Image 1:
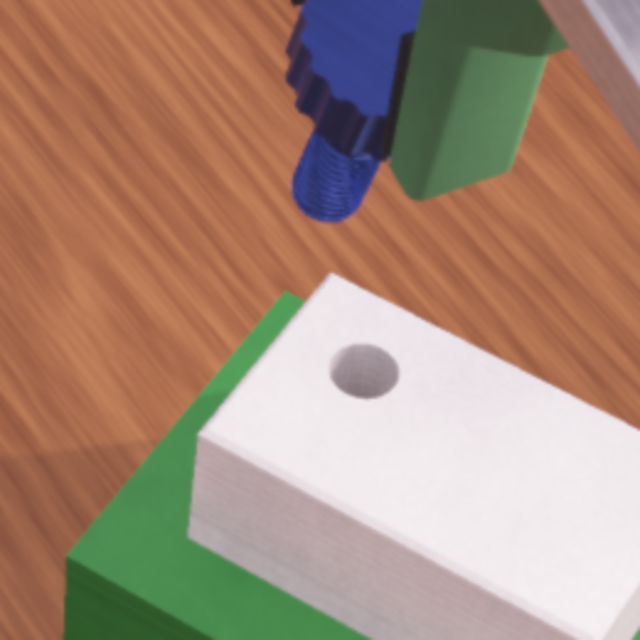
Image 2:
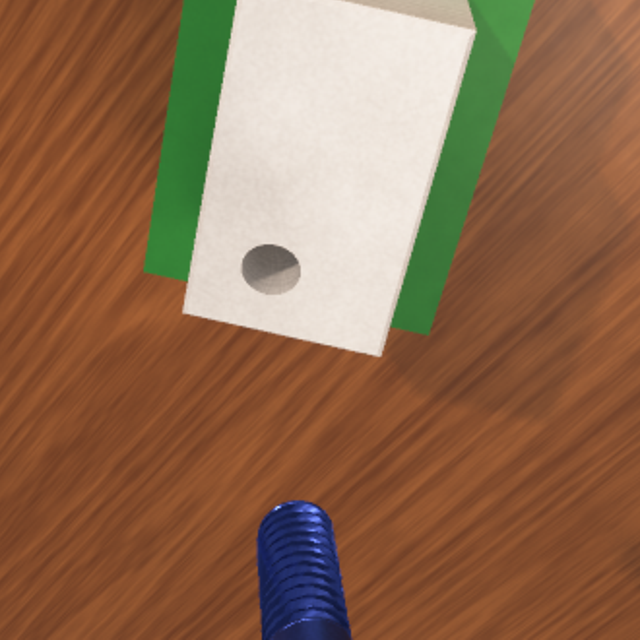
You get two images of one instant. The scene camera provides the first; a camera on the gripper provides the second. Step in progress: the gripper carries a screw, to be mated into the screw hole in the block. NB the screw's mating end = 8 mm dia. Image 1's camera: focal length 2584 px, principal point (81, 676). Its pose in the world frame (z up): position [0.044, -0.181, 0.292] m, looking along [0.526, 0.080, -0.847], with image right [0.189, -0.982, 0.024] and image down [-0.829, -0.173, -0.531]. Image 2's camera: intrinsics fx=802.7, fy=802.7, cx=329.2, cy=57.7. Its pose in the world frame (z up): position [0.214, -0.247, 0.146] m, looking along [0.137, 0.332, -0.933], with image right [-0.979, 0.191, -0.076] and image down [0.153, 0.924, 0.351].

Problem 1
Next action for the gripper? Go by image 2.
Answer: Swing the screw's rear end 9 deg left and 13 deg away from the camera, pivoting on its tip. Shift the screw 8.4 mm left and 4.8 mm towards the camera. Then push it straight in.
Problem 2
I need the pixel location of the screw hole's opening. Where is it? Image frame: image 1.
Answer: (364, 371)
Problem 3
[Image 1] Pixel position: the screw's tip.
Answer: (326, 191)
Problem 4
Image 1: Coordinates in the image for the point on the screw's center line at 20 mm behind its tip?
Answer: (370, 96)
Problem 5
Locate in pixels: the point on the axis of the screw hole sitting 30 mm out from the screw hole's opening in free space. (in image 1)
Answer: (396, 197)
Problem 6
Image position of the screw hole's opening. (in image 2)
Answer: (270, 270)
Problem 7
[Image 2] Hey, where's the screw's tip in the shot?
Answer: (294, 532)
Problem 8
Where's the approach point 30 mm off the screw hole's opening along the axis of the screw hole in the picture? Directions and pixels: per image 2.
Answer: (230, 436)
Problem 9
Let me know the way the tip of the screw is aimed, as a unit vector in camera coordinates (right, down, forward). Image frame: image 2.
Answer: [-0.13, -0.16, 0.98]
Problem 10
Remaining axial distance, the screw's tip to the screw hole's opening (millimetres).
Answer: 35.9 mm
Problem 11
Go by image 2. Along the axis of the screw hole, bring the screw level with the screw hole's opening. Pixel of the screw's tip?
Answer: (323, 308)
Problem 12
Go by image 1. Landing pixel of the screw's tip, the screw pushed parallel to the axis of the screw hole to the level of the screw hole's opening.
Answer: (294, 400)
